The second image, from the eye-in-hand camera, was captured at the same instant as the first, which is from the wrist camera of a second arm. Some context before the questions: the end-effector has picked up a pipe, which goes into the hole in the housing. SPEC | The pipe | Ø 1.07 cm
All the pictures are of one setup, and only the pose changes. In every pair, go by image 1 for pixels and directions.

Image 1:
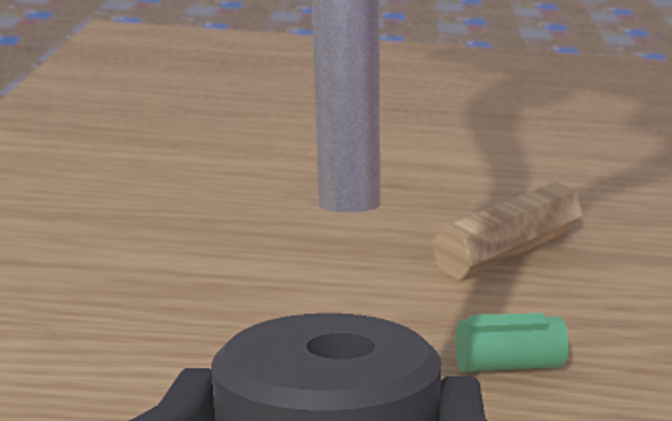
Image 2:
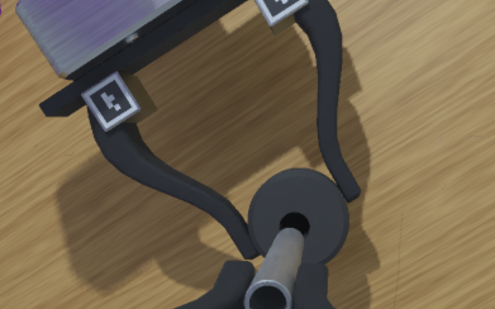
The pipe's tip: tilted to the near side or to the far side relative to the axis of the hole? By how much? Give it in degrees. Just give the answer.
2° to the far side
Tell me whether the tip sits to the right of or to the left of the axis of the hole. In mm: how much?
2 mm right
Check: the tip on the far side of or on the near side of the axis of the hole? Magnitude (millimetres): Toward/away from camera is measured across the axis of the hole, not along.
1 mm to the far side
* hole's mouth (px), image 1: [340, 345]

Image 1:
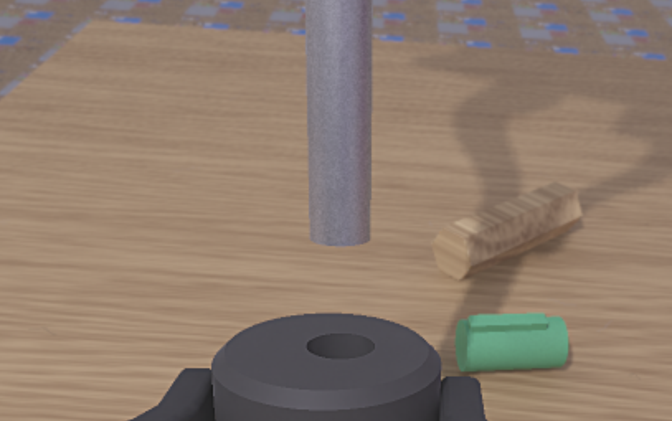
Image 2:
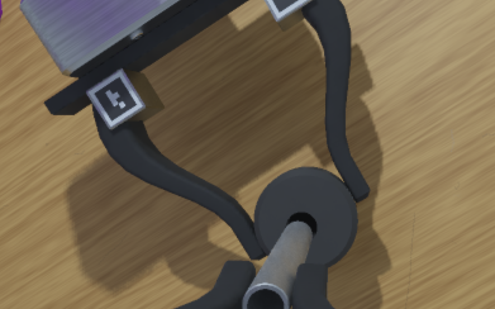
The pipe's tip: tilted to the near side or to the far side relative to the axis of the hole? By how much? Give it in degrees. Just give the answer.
0°
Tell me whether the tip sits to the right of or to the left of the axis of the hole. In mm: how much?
0 mm
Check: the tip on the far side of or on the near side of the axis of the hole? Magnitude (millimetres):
0 mm
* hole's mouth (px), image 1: [340, 345]

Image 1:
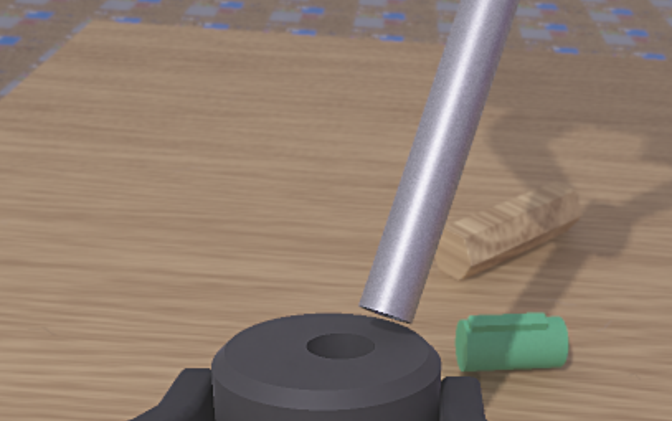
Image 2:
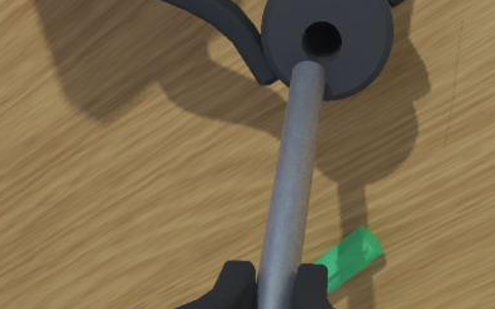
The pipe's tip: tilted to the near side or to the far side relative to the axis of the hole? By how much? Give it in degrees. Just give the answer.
23° to the near side
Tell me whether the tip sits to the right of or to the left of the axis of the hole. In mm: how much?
8 mm right
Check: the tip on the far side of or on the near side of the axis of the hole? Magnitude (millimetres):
5 mm to the far side
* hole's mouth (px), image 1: [340, 345]
